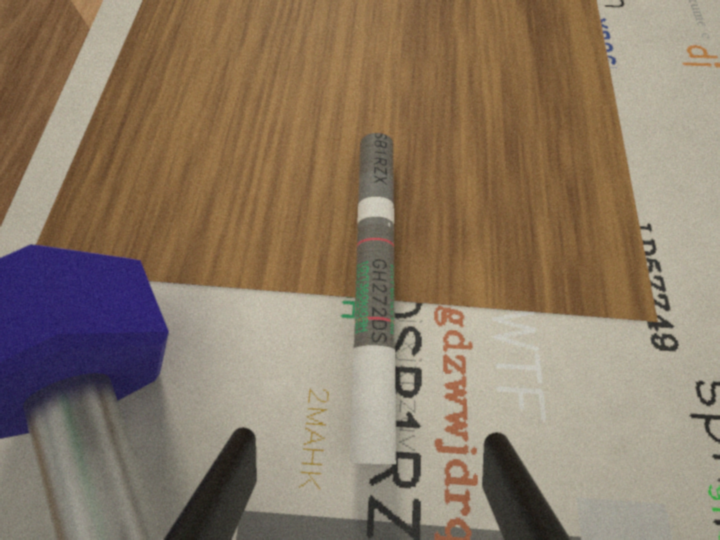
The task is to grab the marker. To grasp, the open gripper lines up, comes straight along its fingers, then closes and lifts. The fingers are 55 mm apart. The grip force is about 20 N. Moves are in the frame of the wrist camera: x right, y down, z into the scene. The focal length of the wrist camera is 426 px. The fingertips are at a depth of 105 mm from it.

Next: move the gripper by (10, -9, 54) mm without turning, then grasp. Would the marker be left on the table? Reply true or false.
false

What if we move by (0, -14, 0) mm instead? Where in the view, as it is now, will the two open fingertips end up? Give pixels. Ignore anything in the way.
(257, 400) and (481, 404)

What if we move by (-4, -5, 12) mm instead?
(252, 421) and (453, 425)
